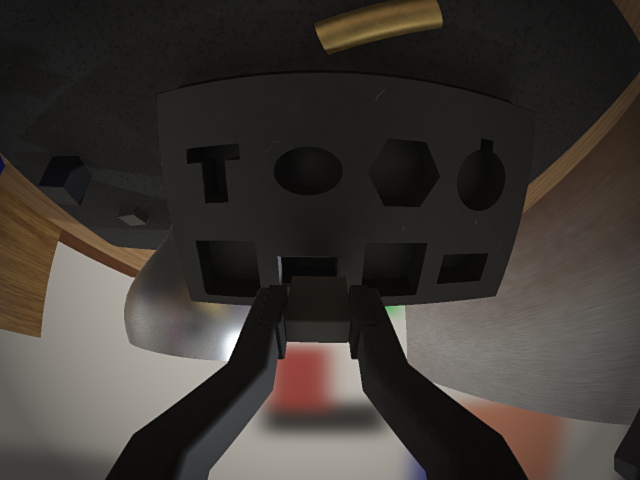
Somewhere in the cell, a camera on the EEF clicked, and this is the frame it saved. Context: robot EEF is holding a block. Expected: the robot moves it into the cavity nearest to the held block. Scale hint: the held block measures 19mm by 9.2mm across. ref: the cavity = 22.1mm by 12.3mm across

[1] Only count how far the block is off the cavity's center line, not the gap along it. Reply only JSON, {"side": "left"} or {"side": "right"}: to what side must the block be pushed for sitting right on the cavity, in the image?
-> {"side": "left"}
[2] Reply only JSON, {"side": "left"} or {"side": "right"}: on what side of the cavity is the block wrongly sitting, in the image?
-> {"side": "right"}
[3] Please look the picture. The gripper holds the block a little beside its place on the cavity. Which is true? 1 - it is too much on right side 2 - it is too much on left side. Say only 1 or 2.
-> 1
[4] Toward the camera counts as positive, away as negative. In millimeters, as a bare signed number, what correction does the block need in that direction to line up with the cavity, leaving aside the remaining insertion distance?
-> 1
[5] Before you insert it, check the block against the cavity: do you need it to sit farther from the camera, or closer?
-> Closer
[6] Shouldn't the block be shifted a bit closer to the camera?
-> Yes
